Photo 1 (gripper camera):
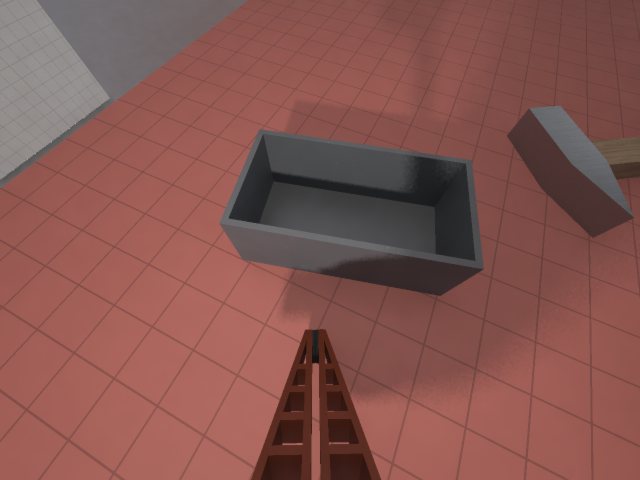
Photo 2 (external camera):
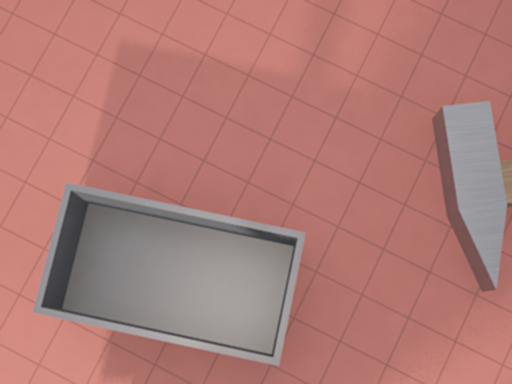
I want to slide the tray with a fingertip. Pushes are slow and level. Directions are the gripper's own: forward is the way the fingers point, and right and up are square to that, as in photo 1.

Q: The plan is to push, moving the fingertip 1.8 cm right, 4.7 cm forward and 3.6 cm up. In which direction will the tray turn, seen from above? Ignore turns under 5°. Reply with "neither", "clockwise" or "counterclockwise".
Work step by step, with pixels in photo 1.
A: The push goes from (315, 333) to (339, 248).
In photo 1, it goes mostly up.
The center of mass is at (349, 217). Projected to the push's height, it's at (347, 226).
The push's line passes through the center of mass.
Pushing up, through the center of mass, slides it with almost no turn.
Answer: neither

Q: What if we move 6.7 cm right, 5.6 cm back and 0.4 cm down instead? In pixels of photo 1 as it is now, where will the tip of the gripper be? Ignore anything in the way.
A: (465, 433)

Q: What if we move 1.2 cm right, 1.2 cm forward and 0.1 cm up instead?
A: (332, 318)
